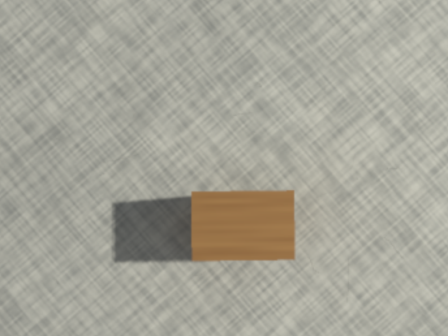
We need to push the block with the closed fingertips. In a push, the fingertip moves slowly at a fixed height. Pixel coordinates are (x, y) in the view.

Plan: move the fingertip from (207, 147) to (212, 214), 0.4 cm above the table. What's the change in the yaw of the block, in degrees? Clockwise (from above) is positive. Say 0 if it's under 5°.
-42
